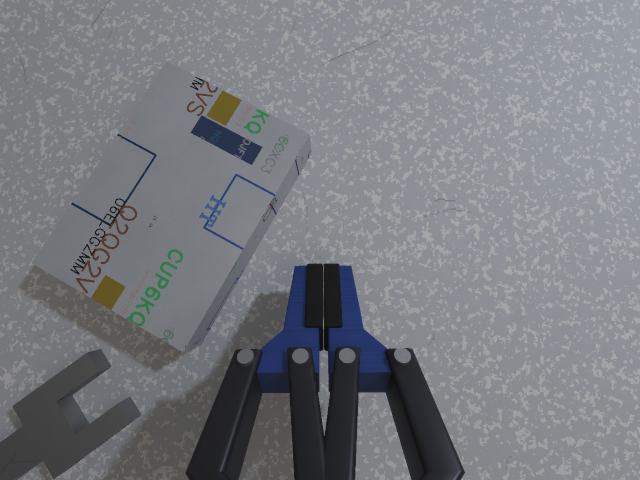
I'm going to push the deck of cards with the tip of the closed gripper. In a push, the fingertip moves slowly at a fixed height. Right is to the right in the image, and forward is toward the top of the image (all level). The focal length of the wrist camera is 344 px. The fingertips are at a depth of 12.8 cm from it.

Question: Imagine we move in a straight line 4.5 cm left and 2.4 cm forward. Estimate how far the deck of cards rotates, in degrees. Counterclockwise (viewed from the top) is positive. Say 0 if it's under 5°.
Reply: 0

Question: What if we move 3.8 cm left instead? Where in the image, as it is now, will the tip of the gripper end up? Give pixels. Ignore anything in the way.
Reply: [220, 276]

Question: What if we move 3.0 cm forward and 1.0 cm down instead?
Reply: [323, 203]
